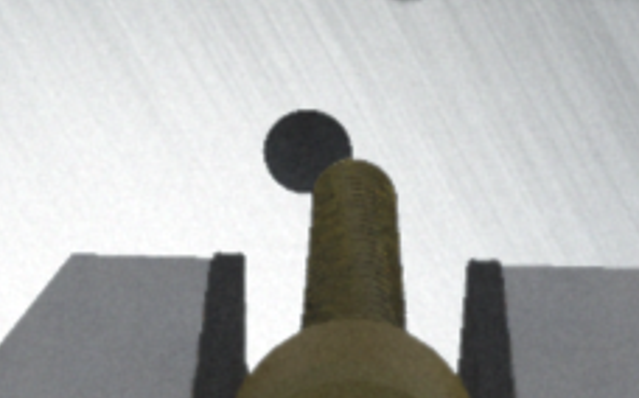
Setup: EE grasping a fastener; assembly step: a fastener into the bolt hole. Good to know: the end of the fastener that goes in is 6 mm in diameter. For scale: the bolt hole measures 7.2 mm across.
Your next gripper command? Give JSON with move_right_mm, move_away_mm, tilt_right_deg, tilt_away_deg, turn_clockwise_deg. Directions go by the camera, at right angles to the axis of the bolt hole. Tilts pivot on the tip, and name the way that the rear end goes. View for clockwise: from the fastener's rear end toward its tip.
{"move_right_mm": -3.6, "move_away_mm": 2.5, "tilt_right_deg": 0, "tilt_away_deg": 0, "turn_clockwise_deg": 0}
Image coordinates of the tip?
[354, 198]
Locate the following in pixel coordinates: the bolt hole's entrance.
[307, 152]
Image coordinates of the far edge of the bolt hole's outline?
[305, 195]
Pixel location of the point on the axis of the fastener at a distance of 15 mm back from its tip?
[353, 285]
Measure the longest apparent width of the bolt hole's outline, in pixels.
90
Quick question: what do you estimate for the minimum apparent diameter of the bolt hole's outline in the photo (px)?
86
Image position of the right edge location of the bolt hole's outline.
[352, 154]
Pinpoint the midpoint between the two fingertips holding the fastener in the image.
[353, 331]
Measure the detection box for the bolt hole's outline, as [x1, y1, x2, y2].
[262, 108, 352, 195]
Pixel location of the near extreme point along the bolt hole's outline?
[310, 108]
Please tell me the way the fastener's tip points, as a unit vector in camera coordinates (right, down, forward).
[0.01, -0.19, 0.98]
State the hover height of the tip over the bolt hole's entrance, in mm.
17.1
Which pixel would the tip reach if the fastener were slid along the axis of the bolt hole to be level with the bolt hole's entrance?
[355, 125]
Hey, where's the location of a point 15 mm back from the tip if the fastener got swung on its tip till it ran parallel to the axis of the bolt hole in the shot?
[353, 285]
